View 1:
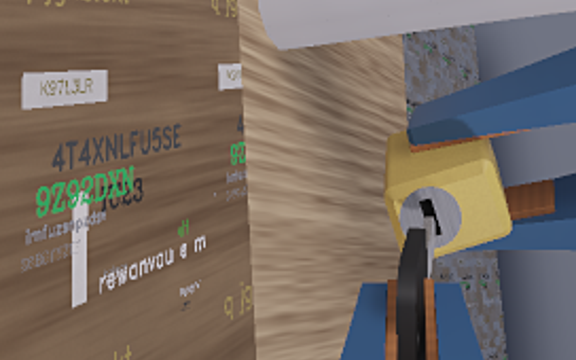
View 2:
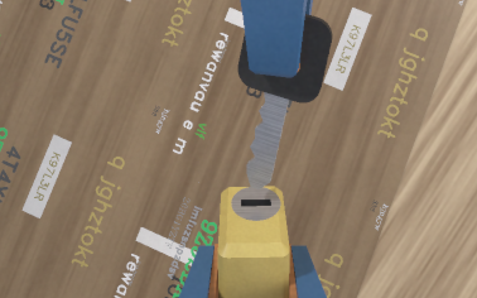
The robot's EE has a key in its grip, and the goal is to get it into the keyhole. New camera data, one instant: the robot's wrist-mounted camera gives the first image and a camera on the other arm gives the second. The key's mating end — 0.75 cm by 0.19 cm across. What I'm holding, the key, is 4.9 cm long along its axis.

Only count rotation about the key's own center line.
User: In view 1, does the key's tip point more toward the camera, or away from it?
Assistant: away
